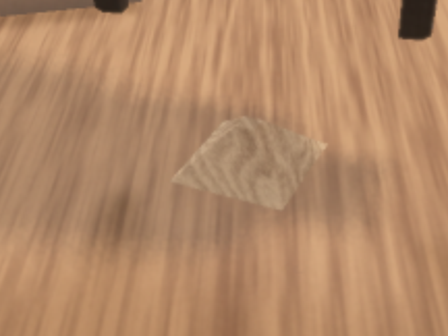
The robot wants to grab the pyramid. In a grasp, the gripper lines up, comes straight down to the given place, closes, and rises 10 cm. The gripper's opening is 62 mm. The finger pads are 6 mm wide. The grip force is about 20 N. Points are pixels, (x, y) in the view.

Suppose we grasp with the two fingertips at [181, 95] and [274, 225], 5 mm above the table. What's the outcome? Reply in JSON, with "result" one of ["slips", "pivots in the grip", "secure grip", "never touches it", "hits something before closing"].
{"result": "slips"}
